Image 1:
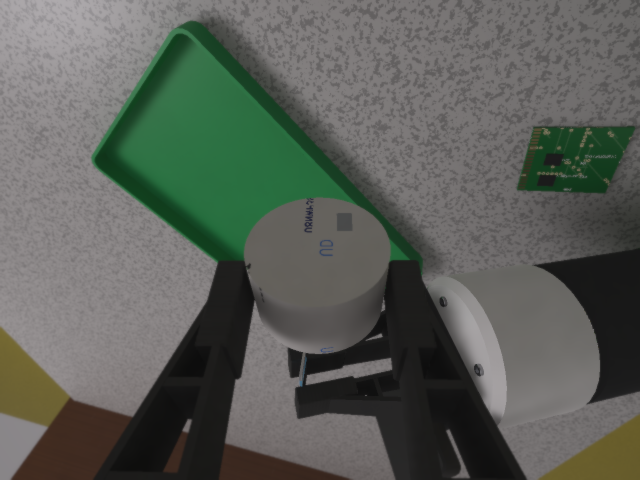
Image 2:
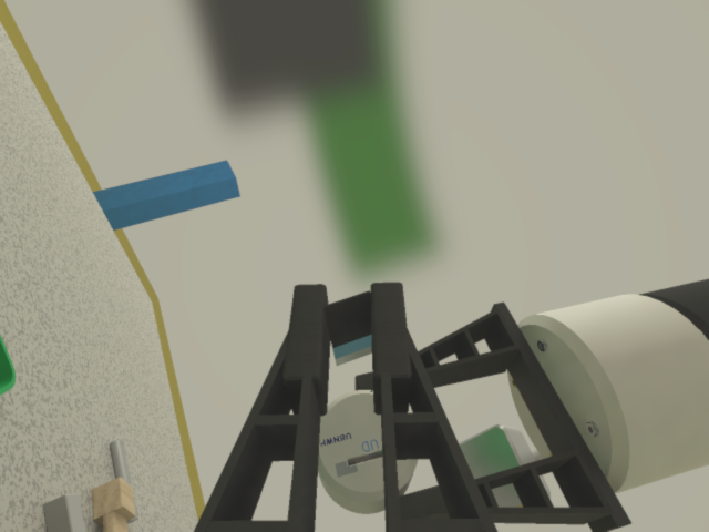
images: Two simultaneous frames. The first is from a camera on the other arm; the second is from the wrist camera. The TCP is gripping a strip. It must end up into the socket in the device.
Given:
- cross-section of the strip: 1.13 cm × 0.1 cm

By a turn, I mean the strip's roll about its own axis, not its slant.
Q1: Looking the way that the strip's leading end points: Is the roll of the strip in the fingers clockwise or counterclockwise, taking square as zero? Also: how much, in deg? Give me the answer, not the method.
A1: counterclockwise, 20°

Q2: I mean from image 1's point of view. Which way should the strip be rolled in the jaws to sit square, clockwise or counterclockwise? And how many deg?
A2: counterclockwise, 20°

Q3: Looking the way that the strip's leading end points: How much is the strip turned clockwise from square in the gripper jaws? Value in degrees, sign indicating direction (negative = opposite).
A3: -20
